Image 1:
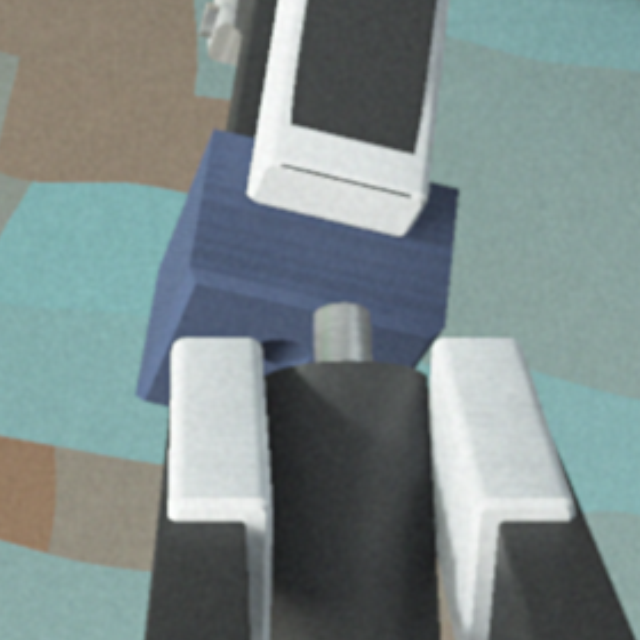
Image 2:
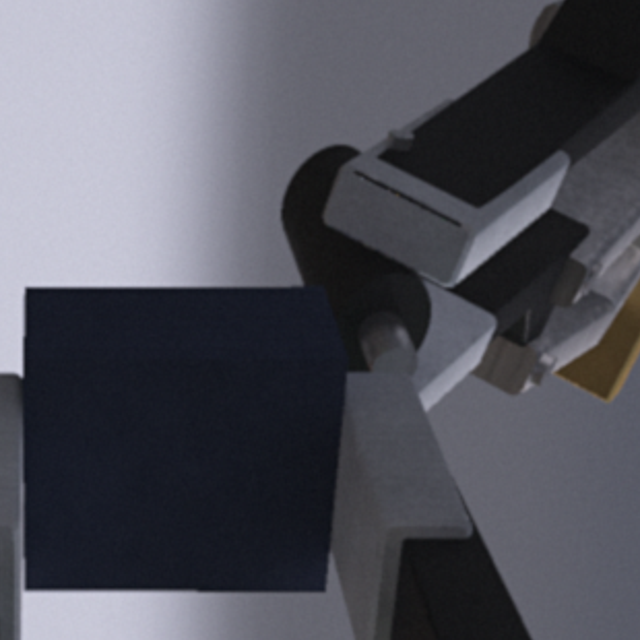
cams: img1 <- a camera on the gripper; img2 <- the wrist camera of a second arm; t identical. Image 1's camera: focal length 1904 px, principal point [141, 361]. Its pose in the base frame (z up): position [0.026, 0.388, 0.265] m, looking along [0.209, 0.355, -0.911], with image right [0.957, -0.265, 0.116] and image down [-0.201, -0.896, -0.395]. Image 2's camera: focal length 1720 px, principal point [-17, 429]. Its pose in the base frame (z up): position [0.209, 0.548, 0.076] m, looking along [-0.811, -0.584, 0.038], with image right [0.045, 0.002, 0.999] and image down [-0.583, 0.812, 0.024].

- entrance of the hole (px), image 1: [283, 352]
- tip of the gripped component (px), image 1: [342, 313]
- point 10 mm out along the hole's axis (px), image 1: [269, 447]
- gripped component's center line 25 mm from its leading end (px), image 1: [351, 604]
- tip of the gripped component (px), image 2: [395, 366]
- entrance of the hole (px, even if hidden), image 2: [208, 400]
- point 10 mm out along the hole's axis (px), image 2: [200, 354]
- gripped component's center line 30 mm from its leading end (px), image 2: [329, 207]
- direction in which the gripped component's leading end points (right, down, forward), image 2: [0.06, 0.62, -0.78]
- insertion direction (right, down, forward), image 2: [-0.03, 0.48, -0.87]
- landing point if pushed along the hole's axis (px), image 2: [404, 391]
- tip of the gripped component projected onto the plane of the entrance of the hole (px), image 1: [349, 260]

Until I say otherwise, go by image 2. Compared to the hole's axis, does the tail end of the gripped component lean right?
no

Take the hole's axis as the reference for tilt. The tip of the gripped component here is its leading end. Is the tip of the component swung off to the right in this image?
Yes.

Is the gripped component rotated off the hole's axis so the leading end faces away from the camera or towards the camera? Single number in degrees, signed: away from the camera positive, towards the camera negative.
11

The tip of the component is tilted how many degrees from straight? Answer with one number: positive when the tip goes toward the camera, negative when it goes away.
-11°
